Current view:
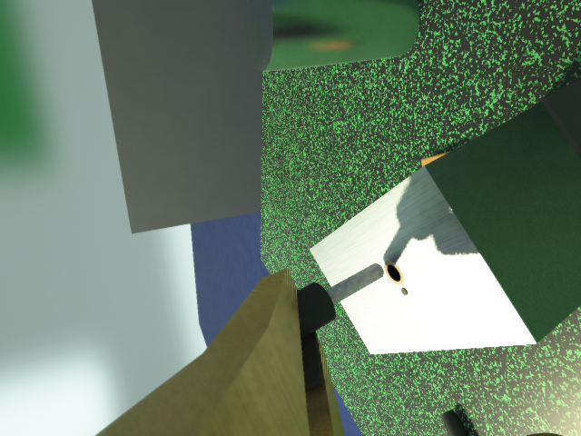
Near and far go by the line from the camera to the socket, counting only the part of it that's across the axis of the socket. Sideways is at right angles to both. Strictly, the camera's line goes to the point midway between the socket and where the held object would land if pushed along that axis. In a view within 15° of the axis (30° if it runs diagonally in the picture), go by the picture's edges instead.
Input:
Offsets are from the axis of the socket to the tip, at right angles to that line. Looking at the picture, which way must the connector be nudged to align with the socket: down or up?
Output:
Down

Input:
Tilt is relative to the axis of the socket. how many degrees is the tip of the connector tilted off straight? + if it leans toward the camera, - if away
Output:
-2.0°

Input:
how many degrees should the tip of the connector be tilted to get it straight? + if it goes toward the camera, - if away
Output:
+2.0°

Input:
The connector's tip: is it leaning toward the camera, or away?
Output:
away

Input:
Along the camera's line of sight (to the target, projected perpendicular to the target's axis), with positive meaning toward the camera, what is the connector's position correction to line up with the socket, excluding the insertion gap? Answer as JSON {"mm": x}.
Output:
{"mm": 1.5}

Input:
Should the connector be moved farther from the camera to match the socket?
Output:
No

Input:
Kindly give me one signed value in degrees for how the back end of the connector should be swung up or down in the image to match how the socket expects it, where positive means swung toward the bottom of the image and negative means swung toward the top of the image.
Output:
+2.4°

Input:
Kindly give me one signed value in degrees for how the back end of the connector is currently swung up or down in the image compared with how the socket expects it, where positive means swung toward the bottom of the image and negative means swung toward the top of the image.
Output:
-2.4°
